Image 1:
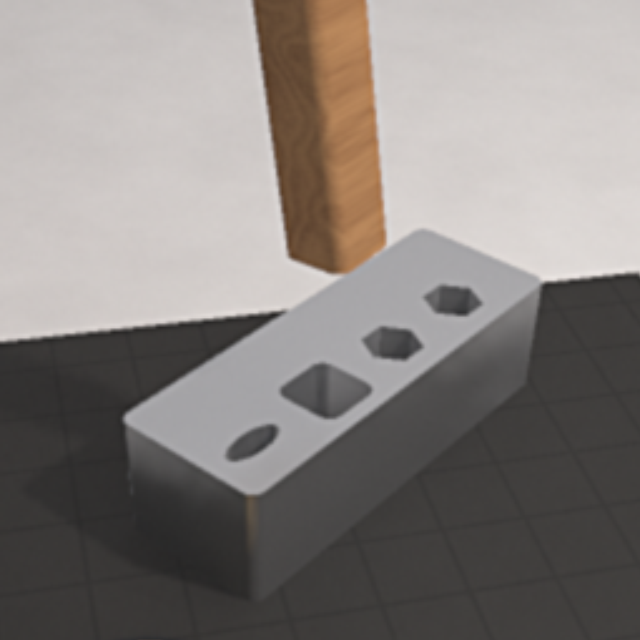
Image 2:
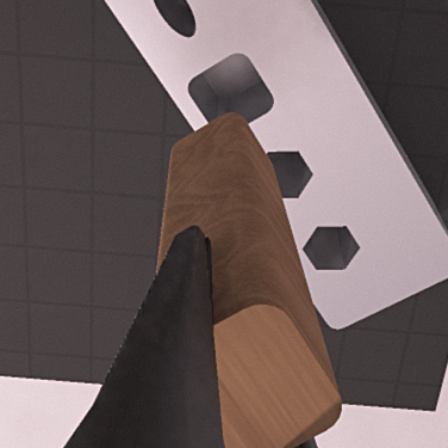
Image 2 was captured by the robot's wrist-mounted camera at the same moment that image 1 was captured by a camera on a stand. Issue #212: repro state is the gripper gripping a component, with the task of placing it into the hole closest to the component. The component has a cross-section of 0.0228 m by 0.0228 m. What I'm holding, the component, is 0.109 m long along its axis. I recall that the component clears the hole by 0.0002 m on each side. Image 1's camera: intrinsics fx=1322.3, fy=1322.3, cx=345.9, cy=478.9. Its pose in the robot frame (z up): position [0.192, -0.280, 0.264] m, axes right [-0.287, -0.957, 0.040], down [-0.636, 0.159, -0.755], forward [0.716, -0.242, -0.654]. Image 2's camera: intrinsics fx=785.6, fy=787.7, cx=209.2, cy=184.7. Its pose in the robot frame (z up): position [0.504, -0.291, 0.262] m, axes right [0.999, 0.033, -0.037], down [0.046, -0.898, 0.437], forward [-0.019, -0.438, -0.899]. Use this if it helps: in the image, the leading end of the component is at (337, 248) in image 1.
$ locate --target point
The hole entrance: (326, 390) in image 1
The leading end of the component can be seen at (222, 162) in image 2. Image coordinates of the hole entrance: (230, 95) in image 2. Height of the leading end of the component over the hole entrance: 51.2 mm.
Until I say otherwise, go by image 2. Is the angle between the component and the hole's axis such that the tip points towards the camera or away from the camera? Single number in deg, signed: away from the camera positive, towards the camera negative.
7

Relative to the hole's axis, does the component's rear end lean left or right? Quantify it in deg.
3° right

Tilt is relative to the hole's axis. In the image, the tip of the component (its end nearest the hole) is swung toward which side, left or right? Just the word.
left

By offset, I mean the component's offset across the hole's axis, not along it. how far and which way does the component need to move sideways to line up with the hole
1.6 mm right

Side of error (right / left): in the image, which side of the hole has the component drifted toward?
Left

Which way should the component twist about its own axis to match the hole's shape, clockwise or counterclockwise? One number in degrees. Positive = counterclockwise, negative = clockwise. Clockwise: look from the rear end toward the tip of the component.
1

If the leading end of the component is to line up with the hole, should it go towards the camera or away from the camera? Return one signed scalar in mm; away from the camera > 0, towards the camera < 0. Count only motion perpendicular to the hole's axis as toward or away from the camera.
-1.2

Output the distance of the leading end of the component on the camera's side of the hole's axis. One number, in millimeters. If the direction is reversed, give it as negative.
-1.2
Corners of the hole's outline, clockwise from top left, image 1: (273, 392), (321, 359), (378, 388), (331, 423)
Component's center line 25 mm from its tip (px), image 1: (328, 168)
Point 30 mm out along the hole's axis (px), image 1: (329, 309)
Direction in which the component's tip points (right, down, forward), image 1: [0.09, 0.76, 0.65]
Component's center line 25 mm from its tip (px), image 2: (225, 193)
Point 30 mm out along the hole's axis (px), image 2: (229, 129)
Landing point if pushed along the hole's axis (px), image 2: (225, 98)
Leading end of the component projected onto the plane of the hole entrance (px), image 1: (331, 392)
